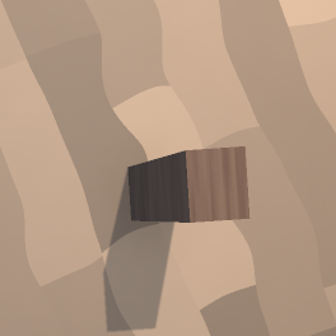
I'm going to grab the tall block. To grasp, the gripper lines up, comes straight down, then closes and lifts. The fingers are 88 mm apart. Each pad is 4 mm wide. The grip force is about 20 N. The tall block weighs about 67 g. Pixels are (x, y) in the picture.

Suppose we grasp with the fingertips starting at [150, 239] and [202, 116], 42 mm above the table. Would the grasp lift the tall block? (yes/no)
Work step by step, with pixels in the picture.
Way in: clear.
The fingers overlap it by 39 mm from their tips.
Width at the pads: 46 mm
Once gripped, the pads press on it about 10° from head-on.
Weight: about 67 g
Center of mass: [179, 189], 8 mm horizontally from the middle of where it's gripped
The pads can hold that.
Answer: yes
